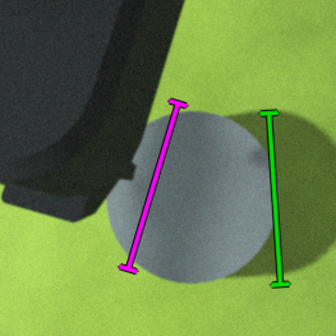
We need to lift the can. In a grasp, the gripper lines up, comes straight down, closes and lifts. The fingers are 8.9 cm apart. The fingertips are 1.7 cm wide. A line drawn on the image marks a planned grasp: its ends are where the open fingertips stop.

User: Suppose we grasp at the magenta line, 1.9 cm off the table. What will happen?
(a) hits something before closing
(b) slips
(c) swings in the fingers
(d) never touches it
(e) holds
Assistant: e
